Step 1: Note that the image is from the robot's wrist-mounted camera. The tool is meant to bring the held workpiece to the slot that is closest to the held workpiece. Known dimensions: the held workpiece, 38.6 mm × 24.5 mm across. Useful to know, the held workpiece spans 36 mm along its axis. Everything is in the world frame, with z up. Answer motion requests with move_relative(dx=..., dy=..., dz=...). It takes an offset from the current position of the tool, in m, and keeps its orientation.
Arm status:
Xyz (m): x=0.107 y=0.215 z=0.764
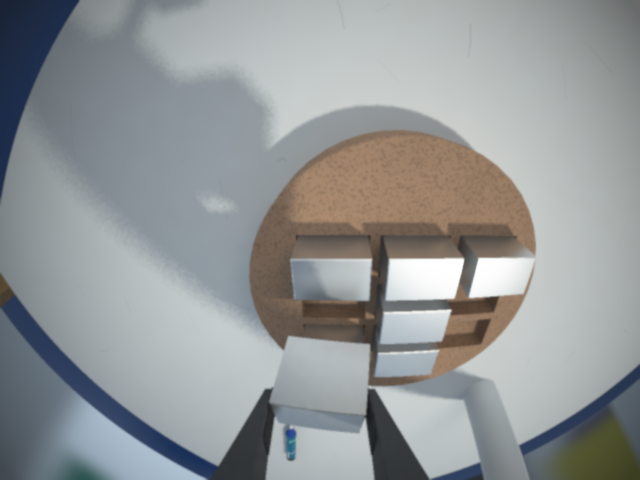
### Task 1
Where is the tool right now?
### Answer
x=0.107 y=0.215 z=0.764

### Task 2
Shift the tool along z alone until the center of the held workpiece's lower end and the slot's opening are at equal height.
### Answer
move_relative(dx=0.000, dy=0.000, dz=-0.044)
